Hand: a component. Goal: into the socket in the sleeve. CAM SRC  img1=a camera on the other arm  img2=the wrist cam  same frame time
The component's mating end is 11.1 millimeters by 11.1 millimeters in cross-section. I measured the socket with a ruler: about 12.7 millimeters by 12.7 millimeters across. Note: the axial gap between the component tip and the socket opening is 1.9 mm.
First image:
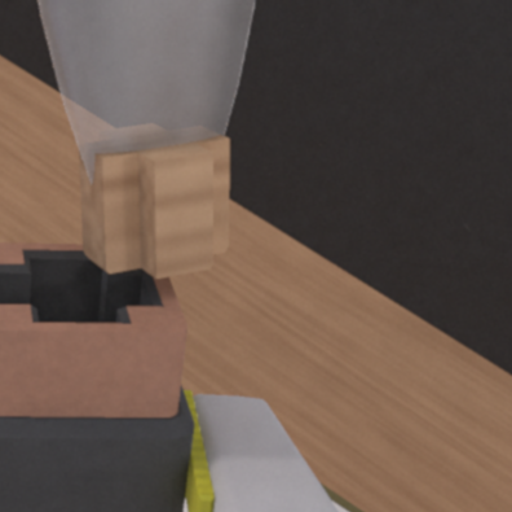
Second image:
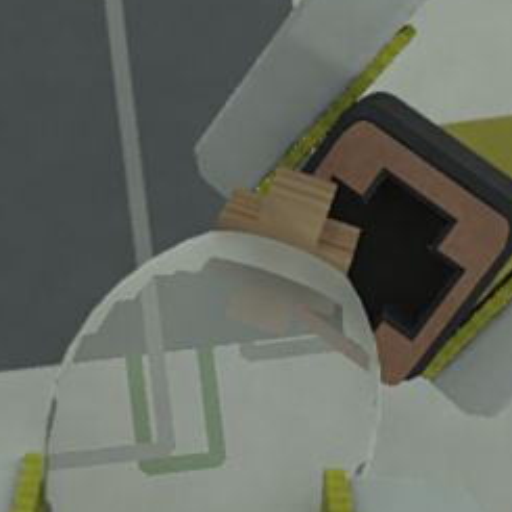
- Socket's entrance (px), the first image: (73,284)
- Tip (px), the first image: (155,254)
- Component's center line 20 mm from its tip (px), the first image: (151,12)
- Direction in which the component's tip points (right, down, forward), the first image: [0.06, 0.92, 0.39]
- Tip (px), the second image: (289,233)
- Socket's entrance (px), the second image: (372,258)
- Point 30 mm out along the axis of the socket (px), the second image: (329,323)
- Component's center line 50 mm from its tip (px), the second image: (199,448)
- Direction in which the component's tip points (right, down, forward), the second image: [0.19, -0.31, 0.93]
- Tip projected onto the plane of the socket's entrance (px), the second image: (292,230)
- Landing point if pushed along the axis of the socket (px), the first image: (153,275)
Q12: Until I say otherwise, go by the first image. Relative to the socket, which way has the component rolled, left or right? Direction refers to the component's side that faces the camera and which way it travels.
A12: Right
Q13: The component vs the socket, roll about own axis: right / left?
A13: Right
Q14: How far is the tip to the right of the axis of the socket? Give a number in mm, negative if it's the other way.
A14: 6.6
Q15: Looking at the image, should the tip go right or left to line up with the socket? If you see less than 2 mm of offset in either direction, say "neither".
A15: Left
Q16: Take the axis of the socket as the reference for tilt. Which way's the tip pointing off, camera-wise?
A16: Toward the camera.
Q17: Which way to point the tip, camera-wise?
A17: Away from the camera.
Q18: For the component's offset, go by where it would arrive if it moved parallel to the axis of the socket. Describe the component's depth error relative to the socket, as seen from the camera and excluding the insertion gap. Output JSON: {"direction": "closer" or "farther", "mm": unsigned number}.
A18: {"direction": "farther", "mm": 3.2}
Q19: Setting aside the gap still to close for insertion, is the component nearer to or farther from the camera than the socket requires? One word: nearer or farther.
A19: farther
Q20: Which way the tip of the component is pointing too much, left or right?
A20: It points too much to the right.
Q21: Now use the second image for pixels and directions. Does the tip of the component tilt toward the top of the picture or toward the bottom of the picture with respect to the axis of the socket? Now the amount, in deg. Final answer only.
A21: Up, 7.3°
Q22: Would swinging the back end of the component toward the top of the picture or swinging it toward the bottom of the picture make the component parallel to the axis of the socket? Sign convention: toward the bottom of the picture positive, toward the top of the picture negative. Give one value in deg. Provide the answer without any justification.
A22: -7.3
